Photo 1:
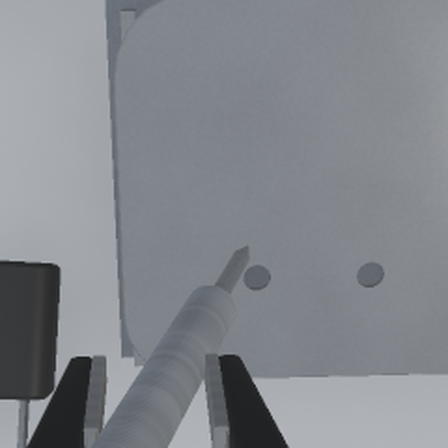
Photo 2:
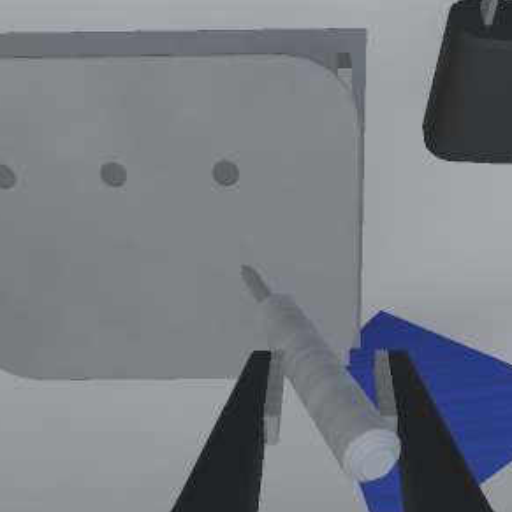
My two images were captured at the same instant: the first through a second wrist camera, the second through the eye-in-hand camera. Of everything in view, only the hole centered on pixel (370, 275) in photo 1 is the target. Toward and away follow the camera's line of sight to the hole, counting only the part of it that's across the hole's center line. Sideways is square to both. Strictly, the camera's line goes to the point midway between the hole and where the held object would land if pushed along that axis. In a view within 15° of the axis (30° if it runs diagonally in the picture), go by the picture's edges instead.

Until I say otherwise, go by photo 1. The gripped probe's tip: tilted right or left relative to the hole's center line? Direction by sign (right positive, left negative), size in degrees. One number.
21
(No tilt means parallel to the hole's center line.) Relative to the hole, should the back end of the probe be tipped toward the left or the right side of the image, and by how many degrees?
Toward the right side, 21 degrees
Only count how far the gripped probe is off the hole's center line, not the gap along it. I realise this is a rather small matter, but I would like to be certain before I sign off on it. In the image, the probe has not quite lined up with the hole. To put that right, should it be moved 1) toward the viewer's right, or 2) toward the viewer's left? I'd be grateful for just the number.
1
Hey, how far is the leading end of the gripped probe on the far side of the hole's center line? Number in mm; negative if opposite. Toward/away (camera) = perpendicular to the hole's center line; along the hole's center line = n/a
-28.1
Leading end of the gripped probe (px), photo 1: [247, 246]
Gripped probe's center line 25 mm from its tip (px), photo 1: [213, 305]
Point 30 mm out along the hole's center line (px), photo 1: [412, 330]
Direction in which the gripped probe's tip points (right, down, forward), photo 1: [0.35, -0.47, 0.81]
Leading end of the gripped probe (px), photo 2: [242, 265]
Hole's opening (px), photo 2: [113, 174]
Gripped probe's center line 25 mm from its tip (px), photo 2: [275, 313]
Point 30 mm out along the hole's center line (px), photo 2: [74, 233]
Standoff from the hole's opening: 18.8 mm
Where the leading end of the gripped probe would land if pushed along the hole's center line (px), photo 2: [250, 227]
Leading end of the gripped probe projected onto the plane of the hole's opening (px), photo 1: [237, 219]
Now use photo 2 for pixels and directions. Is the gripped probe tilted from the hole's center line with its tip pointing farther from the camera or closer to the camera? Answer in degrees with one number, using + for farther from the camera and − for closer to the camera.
15
